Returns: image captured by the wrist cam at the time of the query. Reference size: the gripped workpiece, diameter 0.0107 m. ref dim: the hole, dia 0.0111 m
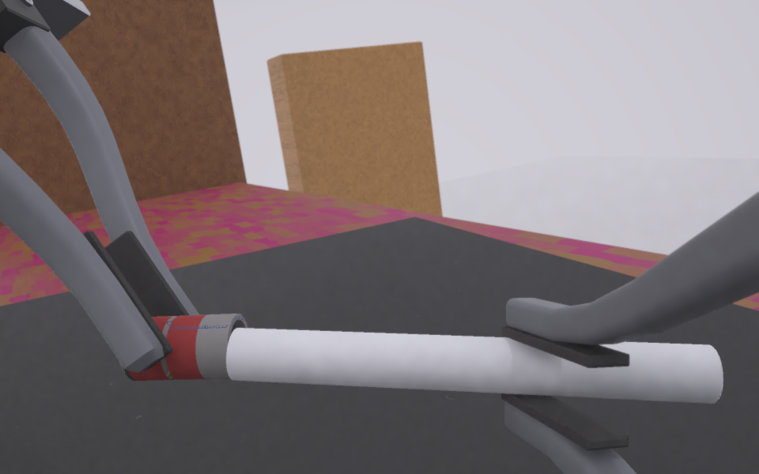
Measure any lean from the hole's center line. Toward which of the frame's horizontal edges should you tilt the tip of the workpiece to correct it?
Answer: Toward the bottom edge
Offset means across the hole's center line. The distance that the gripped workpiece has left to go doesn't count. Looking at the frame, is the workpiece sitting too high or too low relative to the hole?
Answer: Too low
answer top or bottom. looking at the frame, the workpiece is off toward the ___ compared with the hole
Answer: bottom
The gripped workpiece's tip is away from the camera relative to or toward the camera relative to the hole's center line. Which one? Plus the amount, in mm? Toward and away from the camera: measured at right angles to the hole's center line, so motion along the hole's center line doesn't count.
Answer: Toward, 3.0 mm
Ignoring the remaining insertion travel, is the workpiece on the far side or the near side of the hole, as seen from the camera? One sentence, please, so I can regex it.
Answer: It is on the near side.
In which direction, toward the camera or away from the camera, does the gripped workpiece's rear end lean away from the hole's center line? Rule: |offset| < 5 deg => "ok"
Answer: ok
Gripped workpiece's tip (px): (236, 353)
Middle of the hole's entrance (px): (239, 345)
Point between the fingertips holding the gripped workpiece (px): (517, 361)
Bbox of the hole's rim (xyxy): [229, 319, 247, 372]
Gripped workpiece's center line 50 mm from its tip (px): (480, 364)
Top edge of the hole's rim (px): (239, 319)
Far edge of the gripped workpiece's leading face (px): (245, 353)
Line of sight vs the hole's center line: 70 deg
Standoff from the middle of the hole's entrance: 0.5 mm
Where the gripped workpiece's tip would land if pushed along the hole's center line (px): (234, 354)
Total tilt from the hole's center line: 4 deg
